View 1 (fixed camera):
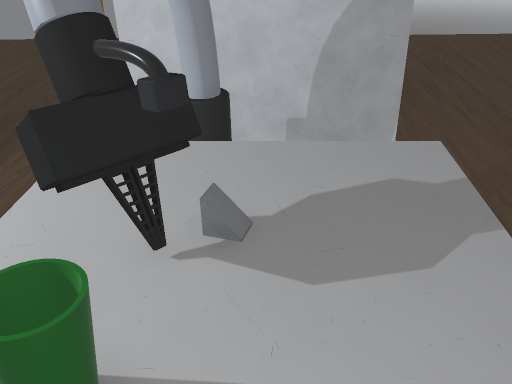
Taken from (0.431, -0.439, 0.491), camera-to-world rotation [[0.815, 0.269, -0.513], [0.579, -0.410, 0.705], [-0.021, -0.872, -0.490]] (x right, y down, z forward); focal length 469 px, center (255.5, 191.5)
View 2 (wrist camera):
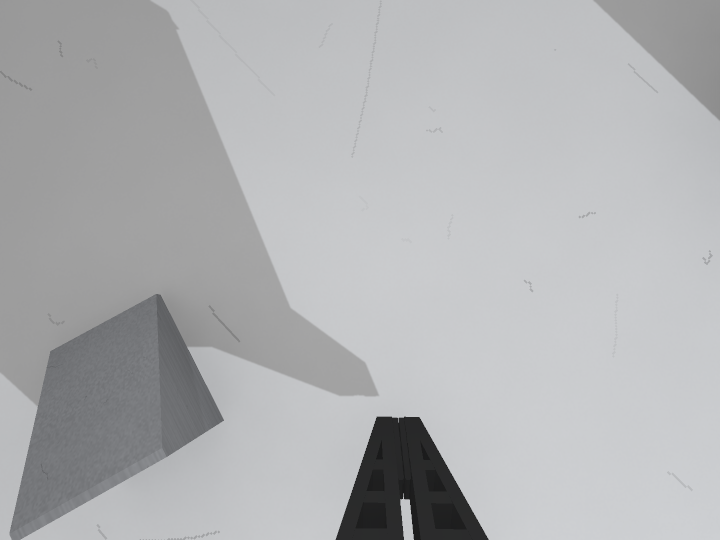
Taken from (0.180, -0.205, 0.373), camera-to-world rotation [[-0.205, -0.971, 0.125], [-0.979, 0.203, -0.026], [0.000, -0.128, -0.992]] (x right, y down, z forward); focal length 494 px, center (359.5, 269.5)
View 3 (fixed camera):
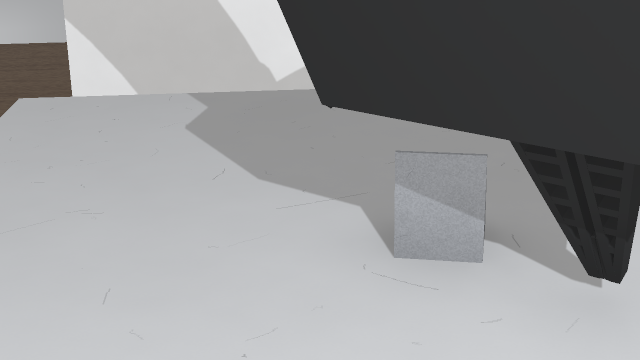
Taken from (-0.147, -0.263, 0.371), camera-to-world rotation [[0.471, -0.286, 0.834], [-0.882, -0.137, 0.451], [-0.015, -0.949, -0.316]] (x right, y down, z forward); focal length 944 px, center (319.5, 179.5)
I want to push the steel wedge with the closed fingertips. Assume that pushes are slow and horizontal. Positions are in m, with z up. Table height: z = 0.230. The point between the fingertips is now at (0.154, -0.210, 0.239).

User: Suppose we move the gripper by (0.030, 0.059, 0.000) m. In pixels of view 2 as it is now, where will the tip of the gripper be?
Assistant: (156, 360)

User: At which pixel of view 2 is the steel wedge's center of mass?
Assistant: (124, 411)

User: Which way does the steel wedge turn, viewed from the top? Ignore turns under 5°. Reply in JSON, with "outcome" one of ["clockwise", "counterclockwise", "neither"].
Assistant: {"outcome": "counterclockwise"}
